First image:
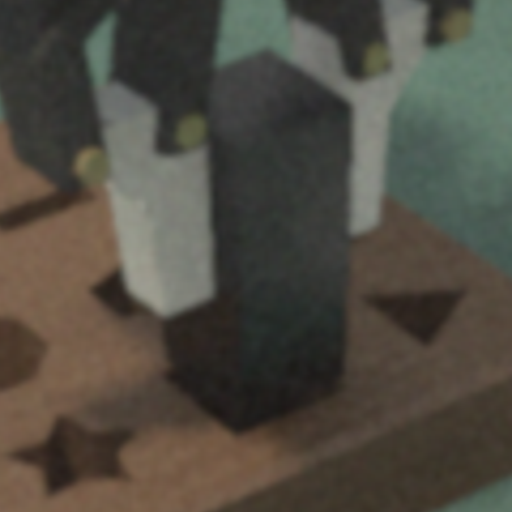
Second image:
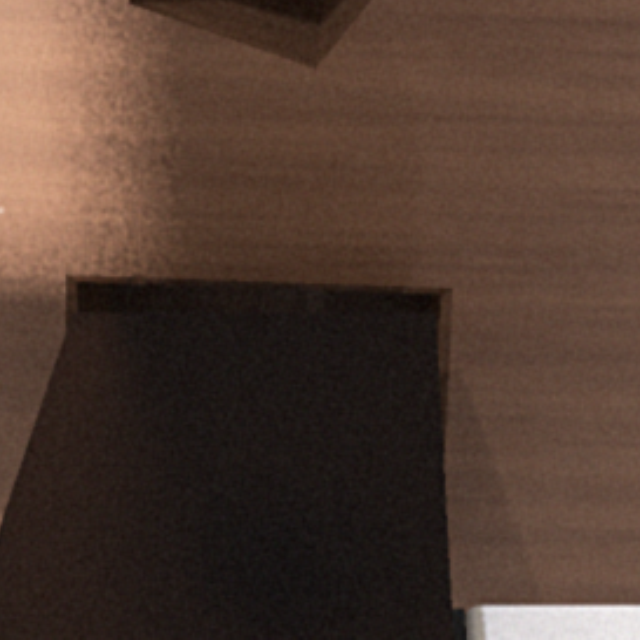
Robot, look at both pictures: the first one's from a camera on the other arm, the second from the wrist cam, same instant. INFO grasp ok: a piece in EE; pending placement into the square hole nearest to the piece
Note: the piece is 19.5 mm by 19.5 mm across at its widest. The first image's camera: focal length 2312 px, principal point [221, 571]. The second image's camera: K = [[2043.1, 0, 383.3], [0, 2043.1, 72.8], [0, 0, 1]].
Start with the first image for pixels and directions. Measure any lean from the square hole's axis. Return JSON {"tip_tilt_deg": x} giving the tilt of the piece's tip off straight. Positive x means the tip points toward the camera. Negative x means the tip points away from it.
{"tip_tilt_deg": -2}

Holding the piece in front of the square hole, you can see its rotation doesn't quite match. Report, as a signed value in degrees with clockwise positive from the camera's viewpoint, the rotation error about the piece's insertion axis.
-2 degrees

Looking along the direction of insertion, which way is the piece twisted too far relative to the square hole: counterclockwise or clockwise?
counterclockwise

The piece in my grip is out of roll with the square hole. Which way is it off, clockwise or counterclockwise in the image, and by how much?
Counterclockwise, by 2°.
